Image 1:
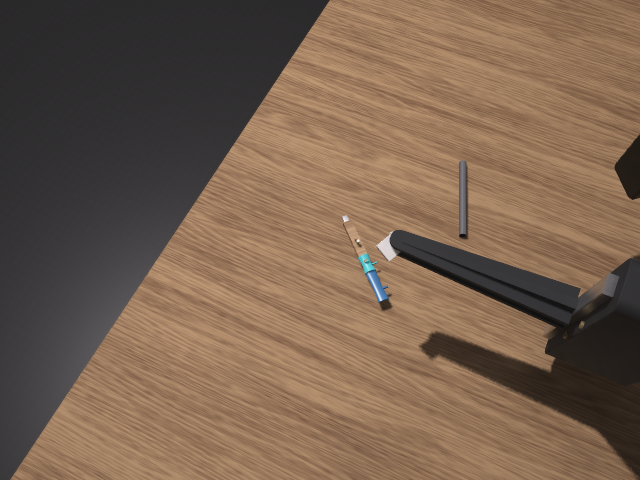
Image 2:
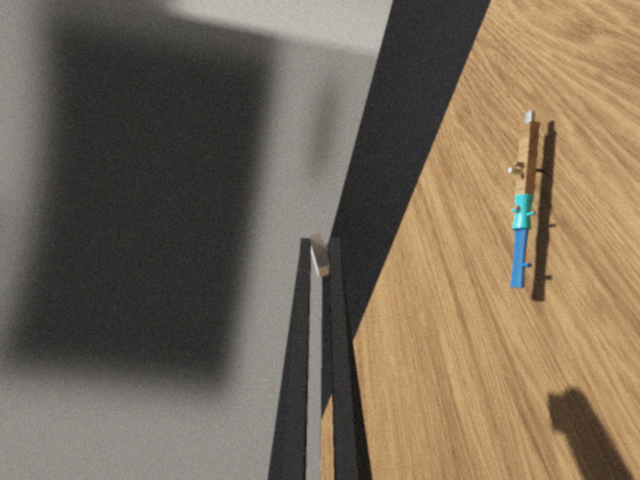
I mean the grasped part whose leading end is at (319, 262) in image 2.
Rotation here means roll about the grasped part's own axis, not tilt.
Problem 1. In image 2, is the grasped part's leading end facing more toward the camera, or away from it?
away

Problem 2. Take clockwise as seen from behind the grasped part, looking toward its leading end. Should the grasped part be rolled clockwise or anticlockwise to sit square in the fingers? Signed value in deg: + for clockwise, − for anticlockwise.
+16

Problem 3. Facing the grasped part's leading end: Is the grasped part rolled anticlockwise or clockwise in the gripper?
clockwise

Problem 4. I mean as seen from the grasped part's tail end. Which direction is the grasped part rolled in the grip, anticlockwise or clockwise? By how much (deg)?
16° anticlockwise
